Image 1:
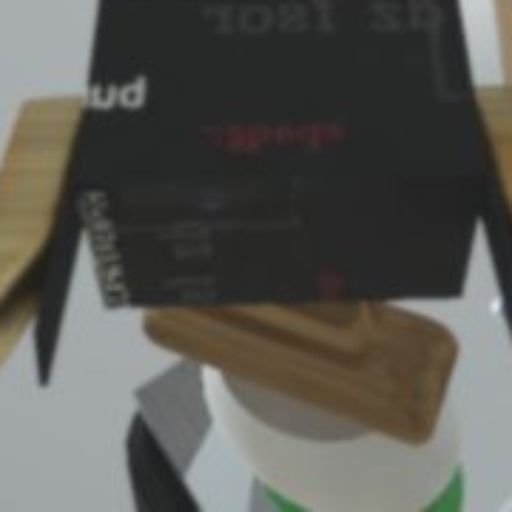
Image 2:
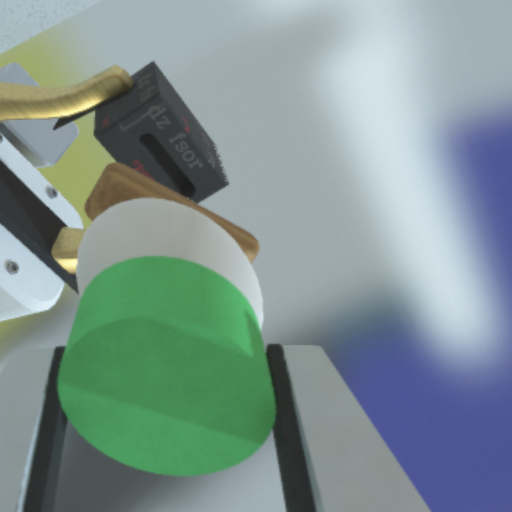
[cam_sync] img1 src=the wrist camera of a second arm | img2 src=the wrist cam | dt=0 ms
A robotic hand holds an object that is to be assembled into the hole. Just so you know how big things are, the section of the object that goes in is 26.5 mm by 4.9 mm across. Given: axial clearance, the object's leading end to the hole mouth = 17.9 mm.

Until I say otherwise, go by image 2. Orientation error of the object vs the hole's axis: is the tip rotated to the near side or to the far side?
Far side
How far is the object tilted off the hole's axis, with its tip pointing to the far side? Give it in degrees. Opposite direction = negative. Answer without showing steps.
11
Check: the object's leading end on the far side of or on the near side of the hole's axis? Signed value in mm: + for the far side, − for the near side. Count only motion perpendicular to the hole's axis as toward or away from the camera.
0.0
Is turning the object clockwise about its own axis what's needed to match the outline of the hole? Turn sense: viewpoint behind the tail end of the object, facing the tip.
Yes
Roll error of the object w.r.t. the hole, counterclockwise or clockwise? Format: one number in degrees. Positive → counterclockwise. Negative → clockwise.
25
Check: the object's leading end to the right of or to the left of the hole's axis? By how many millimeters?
0.0 mm
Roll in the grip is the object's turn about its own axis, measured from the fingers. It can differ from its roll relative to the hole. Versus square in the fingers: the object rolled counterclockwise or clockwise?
Clockwise
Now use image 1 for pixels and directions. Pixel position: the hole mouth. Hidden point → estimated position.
(265, 209)
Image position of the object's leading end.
(268, 282)
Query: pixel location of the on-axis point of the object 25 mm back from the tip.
(308, 361)
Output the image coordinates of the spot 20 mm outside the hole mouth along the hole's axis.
(268, 290)
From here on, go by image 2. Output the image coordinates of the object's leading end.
(174, 200)
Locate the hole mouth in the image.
(168, 167)
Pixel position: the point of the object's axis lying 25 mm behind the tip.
(172, 243)
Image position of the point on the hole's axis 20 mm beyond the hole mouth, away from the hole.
(174, 204)
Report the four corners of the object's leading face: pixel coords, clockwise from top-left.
(138, 171), (217, 214), (208, 227), (130, 185)
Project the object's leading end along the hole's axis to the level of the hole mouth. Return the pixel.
(168, 167)
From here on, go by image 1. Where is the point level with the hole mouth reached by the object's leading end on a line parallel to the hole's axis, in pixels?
(265, 209)
